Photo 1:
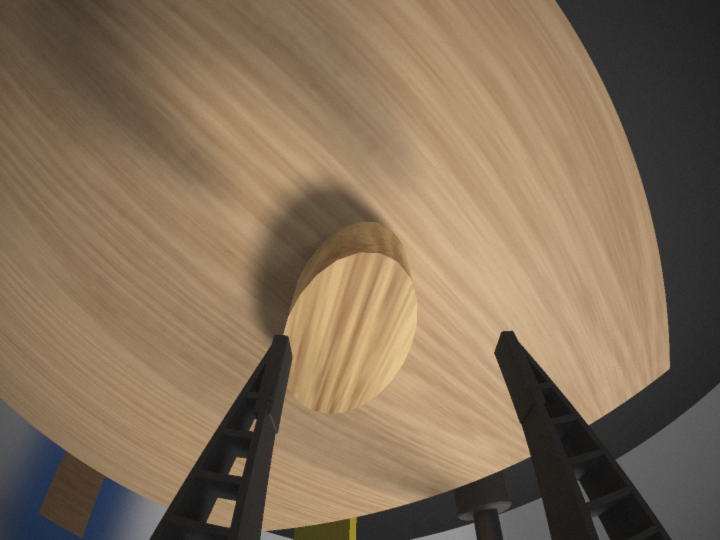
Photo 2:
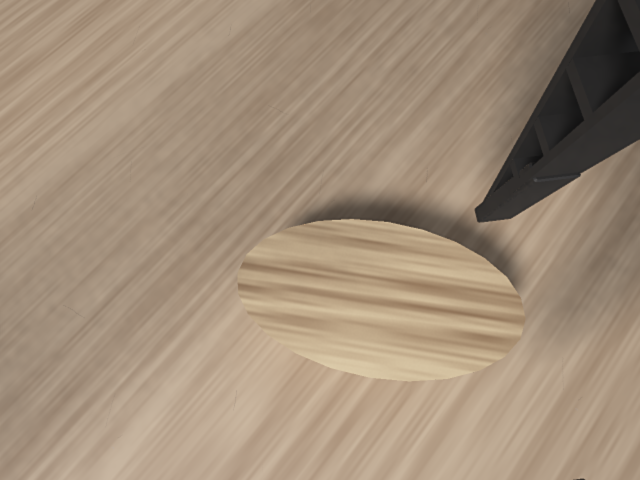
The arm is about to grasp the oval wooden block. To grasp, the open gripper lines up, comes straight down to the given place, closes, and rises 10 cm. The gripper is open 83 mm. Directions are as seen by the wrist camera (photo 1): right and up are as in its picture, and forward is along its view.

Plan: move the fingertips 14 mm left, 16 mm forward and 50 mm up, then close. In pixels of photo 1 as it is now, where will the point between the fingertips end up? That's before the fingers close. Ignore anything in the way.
[360, 223]

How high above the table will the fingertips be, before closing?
28 mm

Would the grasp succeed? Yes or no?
No

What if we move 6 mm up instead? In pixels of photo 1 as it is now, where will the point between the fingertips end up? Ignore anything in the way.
[397, 330]

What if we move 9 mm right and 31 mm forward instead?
[407, 331]

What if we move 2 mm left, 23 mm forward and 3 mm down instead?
[388, 341]

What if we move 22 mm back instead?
[403, 361]

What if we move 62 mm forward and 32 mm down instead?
[384, 376]

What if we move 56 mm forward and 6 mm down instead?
[385, 334]

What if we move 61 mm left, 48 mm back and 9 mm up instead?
[186, 348]
